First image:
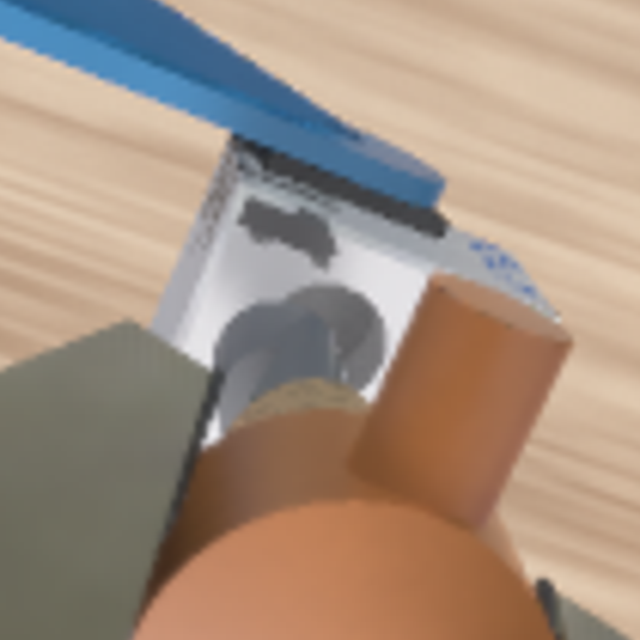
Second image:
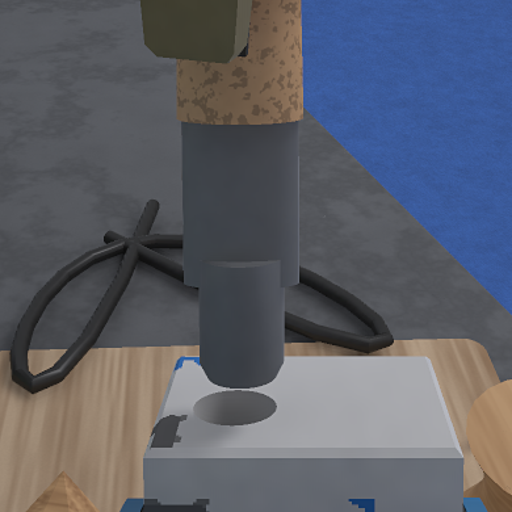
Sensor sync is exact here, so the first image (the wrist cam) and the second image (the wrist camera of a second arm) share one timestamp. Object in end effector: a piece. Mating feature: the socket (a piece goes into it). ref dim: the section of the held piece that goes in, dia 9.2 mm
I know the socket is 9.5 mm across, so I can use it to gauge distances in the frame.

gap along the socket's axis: 5.5 mm
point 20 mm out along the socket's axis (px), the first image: (349, 422)
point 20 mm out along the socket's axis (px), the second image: (233, 234)
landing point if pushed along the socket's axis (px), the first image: (270, 336)
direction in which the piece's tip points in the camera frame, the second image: [0.00, 0.99, 0.11]
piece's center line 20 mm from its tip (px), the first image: (291, 440)
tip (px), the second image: (242, 374)
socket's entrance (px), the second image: (235, 407)
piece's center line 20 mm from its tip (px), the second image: (240, 193)
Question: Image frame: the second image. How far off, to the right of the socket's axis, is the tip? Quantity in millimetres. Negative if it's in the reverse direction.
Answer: +0.8
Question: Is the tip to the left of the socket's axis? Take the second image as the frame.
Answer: no
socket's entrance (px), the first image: (325, 343)
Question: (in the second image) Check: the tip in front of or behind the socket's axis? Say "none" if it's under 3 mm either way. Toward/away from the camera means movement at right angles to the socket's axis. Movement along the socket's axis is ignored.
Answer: in front
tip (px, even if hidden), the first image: (274, 355)
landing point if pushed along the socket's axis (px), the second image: (242, 423)
